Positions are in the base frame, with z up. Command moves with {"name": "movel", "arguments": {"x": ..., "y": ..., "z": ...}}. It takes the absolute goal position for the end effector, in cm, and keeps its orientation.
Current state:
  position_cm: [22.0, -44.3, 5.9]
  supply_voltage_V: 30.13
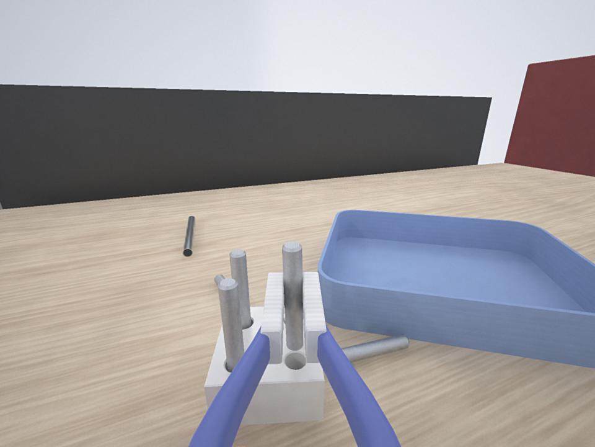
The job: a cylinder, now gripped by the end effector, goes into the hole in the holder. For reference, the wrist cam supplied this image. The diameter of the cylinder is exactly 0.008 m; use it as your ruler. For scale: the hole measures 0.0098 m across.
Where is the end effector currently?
[22.0, -44.3, 5.9]
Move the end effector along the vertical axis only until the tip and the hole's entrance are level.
{"name": "movel", "arguments": {"x": 22.0, "y": -44.3, "z": 5.5}}
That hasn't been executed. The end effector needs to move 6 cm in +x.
{"name": "movel", "arguments": {"x": 28.0, "y": -44.3, "z": 5.9}}
